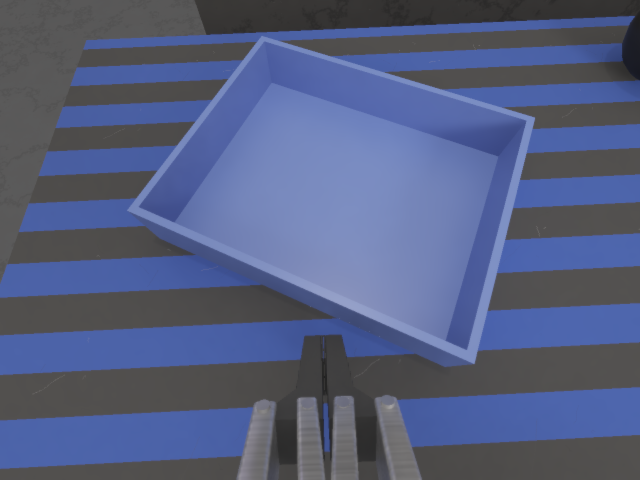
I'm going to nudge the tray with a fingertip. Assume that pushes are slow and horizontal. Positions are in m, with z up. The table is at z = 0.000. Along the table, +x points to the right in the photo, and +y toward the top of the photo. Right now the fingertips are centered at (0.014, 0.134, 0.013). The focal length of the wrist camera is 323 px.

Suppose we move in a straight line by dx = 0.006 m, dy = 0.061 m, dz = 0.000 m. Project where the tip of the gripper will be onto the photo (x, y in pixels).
(333, 236)

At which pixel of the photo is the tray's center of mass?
(340, 186)

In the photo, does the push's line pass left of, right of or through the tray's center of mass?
Through it

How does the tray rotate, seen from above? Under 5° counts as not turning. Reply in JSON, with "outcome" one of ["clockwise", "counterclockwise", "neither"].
{"outcome": "neither"}
